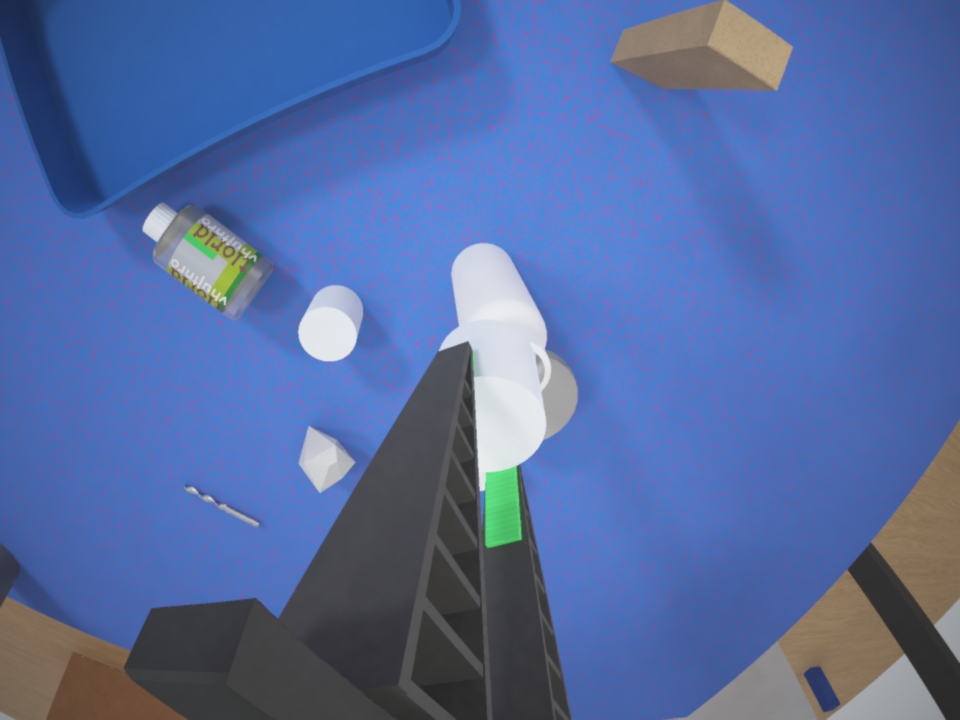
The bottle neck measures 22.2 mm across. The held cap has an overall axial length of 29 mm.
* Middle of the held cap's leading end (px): x=486, y=363
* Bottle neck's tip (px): x=516, y=373
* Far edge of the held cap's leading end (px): x=498, y=402
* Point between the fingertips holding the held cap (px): x=480, y=404
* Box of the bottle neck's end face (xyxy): [482, 342, 549, 402]
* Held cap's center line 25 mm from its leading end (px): x=486, y=416
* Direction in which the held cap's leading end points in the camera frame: [0.01, -0.48, 0.88]
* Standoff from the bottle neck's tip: 15.2 mm
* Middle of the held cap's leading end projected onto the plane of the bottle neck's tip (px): x=480, y=339
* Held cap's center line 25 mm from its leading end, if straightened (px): x=498, y=414
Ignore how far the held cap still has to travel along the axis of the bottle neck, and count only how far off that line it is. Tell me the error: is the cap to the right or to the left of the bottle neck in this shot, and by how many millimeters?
To the left, 7.5 millimeters
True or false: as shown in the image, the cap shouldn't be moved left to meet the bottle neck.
True
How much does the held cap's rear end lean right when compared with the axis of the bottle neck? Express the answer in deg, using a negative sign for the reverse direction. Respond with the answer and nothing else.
-6
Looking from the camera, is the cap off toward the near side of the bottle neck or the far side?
Near side
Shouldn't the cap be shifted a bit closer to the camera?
No
